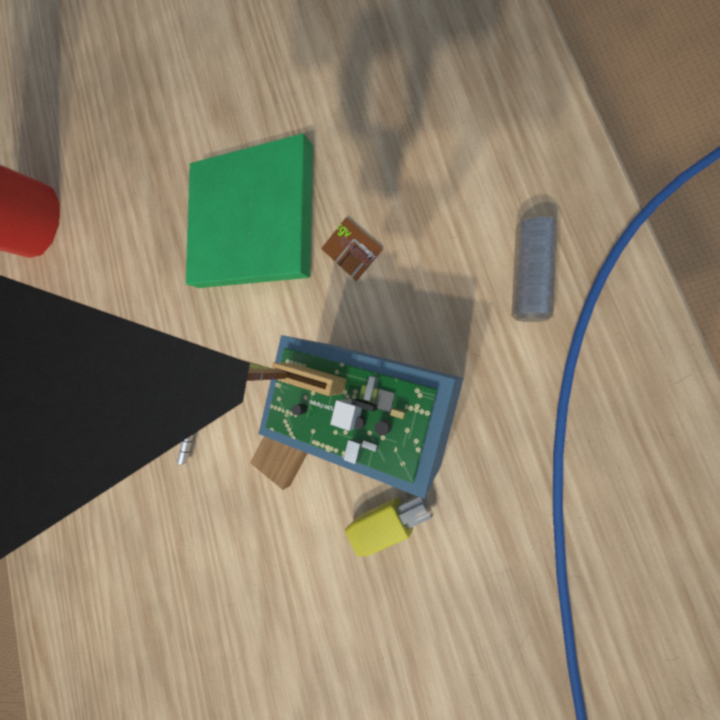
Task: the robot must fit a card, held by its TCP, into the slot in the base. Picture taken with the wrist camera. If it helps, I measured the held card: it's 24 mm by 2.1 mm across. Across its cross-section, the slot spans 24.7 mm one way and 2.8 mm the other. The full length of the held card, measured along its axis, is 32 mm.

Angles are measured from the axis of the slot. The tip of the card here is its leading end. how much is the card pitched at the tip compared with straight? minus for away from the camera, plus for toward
-4°
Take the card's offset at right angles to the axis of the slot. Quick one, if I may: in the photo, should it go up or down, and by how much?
Down, 4.2 mm
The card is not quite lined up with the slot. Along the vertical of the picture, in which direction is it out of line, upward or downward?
Upward
